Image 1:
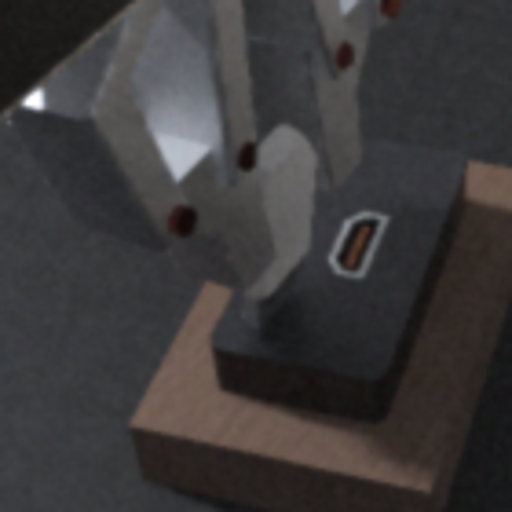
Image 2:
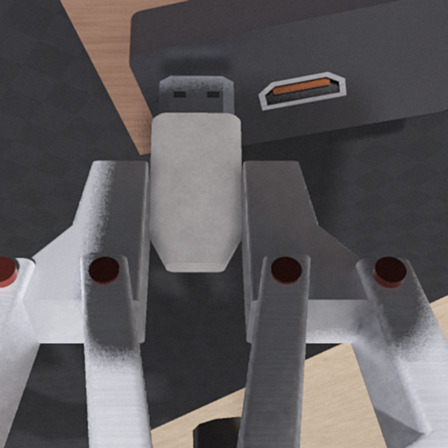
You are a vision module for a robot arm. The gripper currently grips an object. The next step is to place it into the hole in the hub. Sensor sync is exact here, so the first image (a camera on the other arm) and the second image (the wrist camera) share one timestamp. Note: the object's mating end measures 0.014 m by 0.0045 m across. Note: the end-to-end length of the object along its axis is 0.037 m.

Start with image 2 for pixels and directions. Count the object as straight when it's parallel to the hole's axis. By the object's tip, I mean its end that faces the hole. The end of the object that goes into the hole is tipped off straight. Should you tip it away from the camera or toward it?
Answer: away
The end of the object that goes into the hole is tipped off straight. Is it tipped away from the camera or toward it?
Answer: toward
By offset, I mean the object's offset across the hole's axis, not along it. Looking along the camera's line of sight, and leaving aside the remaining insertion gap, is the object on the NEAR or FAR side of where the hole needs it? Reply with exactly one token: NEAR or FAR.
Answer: NEAR
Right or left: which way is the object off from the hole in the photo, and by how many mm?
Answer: Left, 20.1 mm
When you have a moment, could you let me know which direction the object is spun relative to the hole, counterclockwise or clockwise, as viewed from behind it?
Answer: Clockwise
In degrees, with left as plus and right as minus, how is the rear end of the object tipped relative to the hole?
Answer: +3°
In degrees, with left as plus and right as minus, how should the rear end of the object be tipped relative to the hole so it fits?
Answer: -3°
